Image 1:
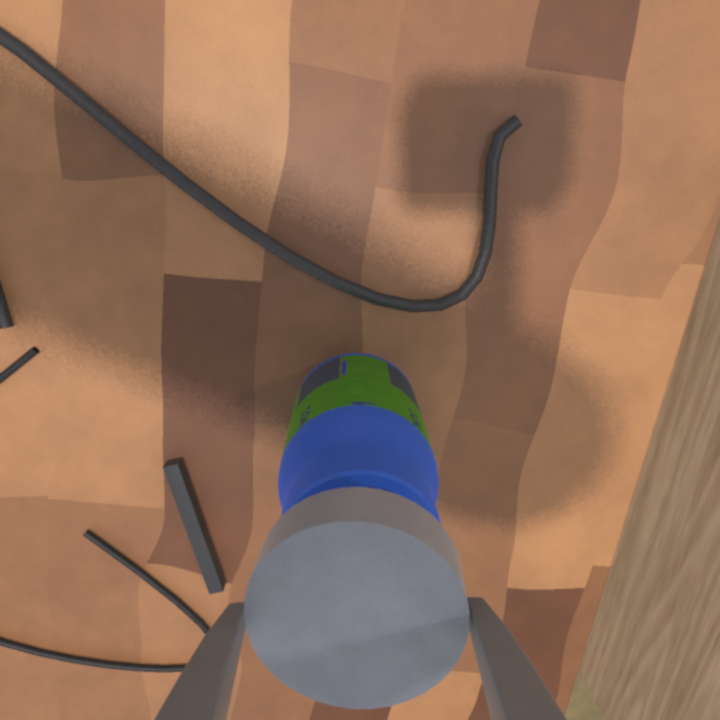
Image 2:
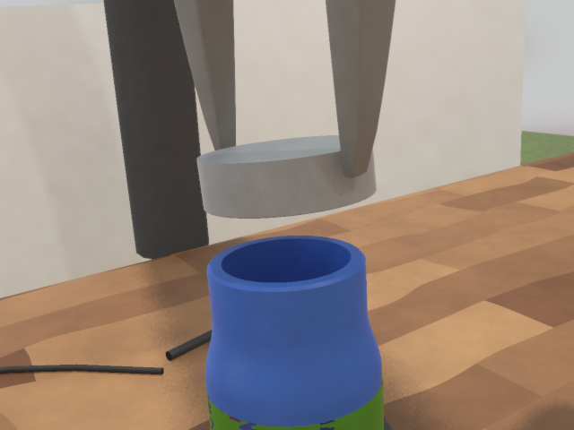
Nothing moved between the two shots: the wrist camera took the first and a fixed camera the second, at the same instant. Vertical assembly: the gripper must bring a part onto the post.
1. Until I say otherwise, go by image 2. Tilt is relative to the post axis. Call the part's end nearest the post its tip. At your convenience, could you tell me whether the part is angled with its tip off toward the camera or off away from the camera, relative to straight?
Toward
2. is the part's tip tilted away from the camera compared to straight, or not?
no
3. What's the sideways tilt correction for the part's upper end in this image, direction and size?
Right, 2.7°
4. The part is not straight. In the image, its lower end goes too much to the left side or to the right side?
right
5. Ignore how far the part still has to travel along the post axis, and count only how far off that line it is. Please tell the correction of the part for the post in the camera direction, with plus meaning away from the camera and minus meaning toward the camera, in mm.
-3.3 mm
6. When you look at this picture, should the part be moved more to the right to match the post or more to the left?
left
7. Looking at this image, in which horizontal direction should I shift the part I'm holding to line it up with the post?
To the left.
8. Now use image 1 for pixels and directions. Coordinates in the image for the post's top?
x=360, y=546
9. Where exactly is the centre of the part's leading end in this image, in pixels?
x=359, y=577
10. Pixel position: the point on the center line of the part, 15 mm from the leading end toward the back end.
x=355, y=615
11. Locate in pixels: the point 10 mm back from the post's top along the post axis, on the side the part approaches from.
x=361, y=566
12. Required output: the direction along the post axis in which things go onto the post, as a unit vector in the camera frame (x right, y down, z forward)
[-0.02, -0.29, 0.96]
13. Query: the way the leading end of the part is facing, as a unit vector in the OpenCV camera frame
[0.06, -0.28, 0.96]
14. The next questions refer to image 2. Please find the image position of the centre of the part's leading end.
x=290, y=197
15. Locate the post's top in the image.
x=286, y=258
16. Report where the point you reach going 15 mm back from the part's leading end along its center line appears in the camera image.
x=284, y=153
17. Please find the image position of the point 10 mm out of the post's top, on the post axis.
x=284, y=230
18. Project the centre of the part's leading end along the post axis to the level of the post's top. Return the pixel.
x=293, y=254
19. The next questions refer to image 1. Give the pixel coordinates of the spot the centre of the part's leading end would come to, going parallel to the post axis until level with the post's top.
x=358, y=535
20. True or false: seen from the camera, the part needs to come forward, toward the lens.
False
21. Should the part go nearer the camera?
No
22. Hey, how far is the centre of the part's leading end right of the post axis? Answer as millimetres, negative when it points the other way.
-0.6
